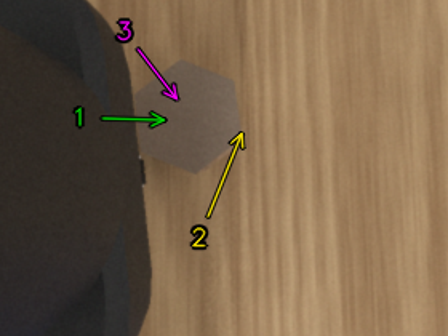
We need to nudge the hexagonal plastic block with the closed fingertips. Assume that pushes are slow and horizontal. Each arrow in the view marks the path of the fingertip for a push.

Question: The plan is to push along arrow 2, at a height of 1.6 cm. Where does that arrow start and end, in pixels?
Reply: From (208, 216) to (241, 133)

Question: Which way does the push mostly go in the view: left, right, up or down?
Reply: up

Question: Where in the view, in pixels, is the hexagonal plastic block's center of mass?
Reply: (193, 120)

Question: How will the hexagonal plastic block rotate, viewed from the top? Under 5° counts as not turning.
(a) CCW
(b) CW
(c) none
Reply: a
